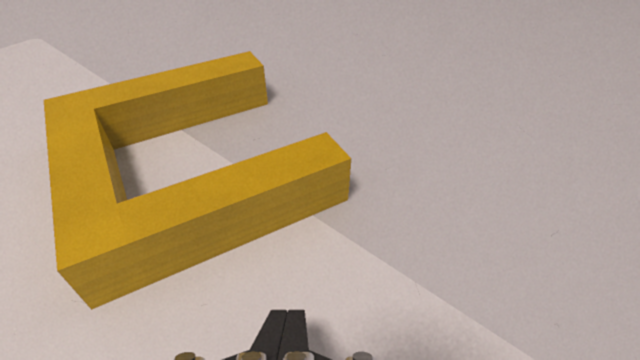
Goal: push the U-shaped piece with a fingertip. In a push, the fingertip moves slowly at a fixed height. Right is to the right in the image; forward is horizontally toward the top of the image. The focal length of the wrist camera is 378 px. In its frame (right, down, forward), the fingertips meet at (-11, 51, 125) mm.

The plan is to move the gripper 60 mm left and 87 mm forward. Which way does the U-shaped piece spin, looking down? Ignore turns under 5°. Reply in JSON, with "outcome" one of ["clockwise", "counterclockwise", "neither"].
{"outcome": "neither"}
